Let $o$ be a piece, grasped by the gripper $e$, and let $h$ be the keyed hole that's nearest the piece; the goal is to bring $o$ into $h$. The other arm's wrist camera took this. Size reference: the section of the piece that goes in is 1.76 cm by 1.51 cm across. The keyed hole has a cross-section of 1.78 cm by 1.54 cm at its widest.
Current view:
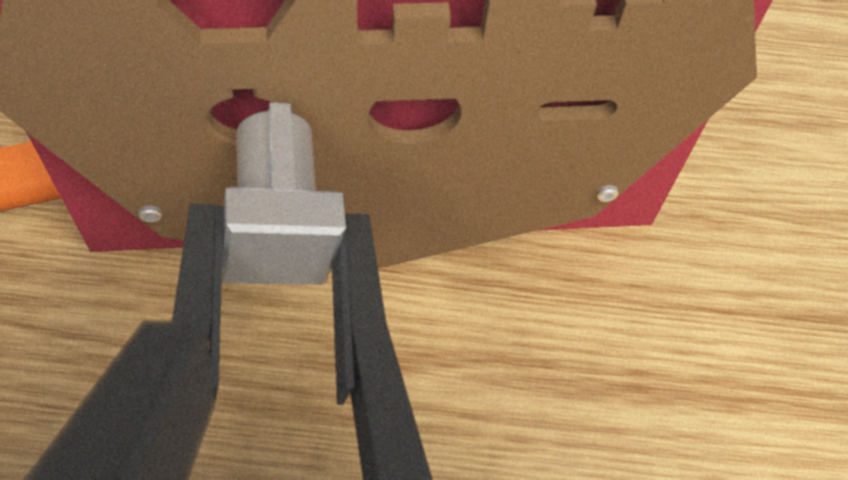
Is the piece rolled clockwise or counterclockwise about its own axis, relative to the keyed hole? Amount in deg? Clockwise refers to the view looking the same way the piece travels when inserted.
clockwise, 11°

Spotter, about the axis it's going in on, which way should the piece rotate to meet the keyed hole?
Counterclockwise

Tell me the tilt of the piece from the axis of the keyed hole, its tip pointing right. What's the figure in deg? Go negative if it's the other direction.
-2

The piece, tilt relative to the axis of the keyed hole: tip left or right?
left

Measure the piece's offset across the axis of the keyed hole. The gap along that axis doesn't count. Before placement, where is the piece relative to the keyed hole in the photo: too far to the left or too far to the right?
It's too far to the right.

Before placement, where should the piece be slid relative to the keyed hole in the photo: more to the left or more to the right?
It should be slid more to the left.

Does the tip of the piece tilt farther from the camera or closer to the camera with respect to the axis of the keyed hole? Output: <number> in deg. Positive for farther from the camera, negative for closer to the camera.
+1

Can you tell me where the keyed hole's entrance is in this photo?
(247, 122)

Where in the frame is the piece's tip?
(274, 134)

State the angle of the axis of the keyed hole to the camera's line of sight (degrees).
53°

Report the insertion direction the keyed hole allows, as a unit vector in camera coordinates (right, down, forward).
[-0.09, -0.87, 0.48]

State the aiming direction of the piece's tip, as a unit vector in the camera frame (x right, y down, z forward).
[-0.12, -0.86, 0.50]

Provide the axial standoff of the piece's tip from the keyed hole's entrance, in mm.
3.2 mm

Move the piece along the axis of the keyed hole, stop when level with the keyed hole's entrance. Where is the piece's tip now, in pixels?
(274, 121)

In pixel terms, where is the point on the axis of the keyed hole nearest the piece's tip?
(247, 135)

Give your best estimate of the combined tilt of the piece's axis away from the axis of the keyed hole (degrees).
2°
